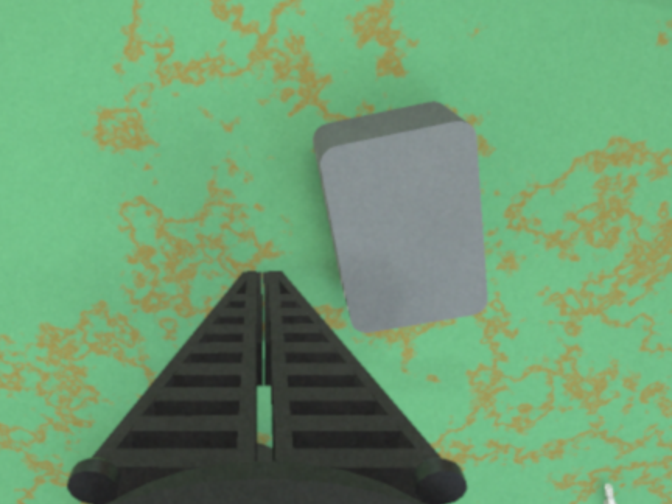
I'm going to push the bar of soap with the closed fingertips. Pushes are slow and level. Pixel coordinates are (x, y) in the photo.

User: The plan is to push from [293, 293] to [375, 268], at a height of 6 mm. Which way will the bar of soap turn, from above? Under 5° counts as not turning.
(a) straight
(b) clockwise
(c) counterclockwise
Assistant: c
